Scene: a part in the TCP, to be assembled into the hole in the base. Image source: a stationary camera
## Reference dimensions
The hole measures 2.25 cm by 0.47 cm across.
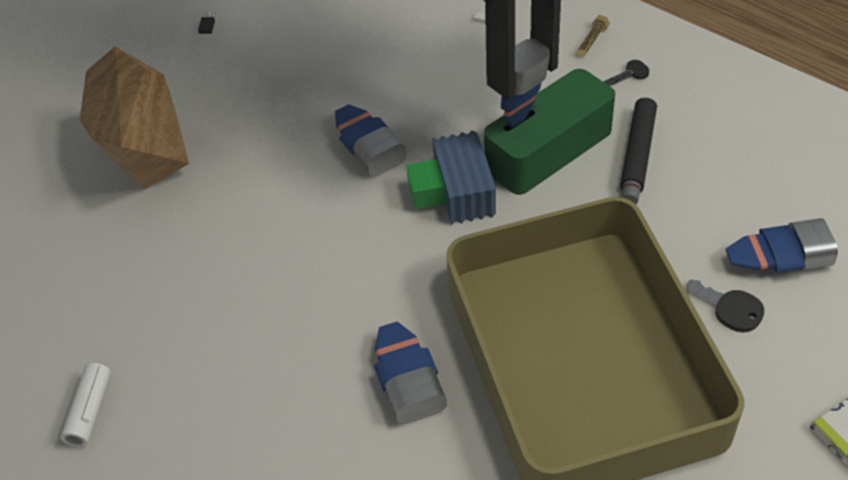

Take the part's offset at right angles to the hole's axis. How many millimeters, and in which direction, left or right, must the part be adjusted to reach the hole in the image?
0.9 mm, right
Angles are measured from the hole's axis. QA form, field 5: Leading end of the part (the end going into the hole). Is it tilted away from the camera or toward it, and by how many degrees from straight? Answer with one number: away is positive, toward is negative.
4.2°
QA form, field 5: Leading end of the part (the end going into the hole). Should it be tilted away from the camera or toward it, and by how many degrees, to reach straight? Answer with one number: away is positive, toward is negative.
-4.2°
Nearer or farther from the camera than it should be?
nearer
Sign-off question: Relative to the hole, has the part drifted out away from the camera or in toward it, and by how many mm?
In toward the camera, 2.3 mm
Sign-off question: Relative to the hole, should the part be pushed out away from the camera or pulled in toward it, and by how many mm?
Out away from the camera, 2.3 mm
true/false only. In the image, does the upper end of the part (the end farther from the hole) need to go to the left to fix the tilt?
true
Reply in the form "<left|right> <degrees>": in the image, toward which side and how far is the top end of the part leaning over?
right 4.1
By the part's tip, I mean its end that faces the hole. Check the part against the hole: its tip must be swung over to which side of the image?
Right
